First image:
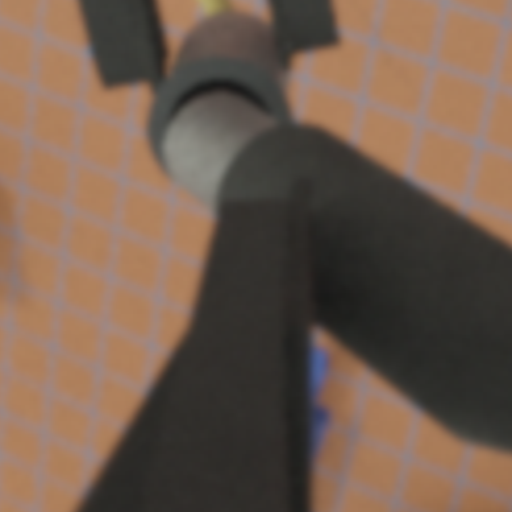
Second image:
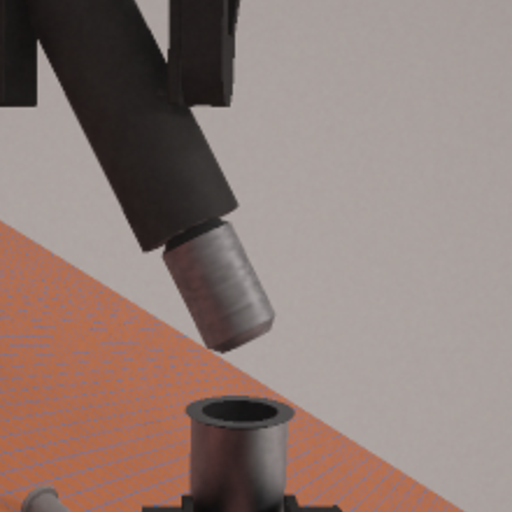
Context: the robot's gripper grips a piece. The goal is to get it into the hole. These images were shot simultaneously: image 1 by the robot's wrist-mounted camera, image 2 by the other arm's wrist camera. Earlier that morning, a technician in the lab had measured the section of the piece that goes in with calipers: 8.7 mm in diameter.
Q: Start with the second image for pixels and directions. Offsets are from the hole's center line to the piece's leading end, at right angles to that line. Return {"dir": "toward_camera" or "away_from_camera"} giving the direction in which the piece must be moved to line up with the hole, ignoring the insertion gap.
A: {"dir": "away_from_camera"}
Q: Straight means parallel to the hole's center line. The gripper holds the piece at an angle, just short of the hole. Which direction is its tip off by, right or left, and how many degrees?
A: Right, 27.5 degrees
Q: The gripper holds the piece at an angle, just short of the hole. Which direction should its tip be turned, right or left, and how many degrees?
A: Left, 27.5 degrees
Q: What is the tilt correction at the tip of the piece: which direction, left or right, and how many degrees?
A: Left, 27.5°
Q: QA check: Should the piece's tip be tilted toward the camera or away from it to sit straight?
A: The tip should be tilted 8.8° away from the camera.
